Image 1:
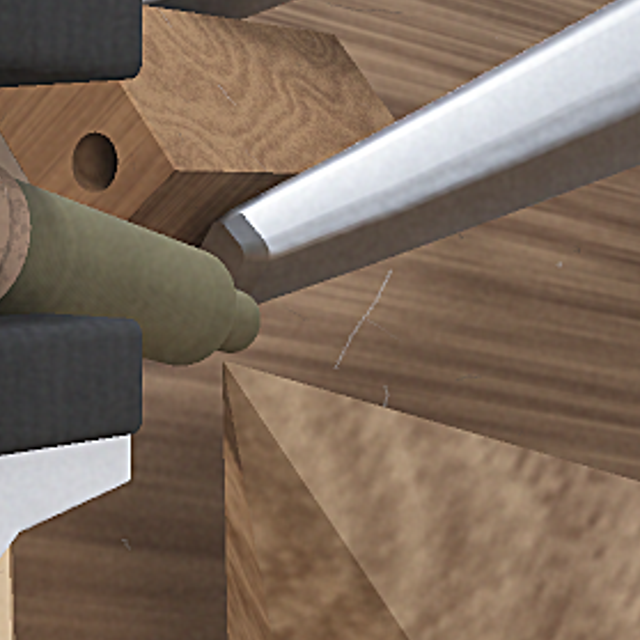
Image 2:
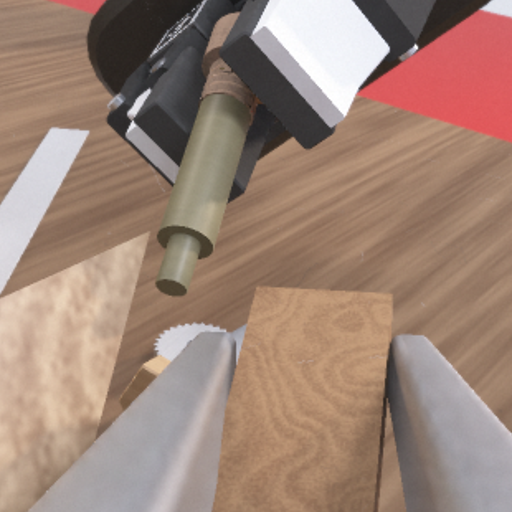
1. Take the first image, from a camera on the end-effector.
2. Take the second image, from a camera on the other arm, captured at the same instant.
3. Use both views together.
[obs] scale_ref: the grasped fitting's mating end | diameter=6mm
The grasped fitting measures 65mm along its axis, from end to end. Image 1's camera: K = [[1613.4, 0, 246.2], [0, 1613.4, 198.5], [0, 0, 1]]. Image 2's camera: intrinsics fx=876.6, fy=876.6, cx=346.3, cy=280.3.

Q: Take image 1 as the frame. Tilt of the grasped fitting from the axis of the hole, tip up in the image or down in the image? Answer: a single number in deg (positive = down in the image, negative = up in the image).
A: 12
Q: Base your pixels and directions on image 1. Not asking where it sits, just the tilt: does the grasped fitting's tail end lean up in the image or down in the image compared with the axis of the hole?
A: Up
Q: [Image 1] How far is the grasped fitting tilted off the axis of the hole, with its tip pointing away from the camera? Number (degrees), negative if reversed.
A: 10
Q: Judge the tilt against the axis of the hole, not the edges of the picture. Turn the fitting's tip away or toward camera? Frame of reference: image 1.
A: toward
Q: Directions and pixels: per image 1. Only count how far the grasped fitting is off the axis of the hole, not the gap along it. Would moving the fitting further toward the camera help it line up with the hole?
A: No
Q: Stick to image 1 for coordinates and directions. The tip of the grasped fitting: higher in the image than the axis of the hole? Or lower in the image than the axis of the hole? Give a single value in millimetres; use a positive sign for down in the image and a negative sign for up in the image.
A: 16
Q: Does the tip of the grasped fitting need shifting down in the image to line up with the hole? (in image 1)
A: No
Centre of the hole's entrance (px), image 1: (94, 162)
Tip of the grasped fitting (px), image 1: (233, 322)
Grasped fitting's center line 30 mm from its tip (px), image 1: (64, 269)
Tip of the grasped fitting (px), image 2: (171, 288)
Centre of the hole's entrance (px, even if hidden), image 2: (302, 319)
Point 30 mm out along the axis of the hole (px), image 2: (321, 217)
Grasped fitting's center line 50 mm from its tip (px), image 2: (232, 90)
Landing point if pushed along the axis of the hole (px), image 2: (169, 292)
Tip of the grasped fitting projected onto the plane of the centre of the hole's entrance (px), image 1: (241, 321)
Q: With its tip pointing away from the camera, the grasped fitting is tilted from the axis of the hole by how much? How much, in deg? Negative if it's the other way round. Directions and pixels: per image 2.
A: 15
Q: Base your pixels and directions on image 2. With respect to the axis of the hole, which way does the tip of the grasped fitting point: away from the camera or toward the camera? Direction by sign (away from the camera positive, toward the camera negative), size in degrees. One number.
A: 15
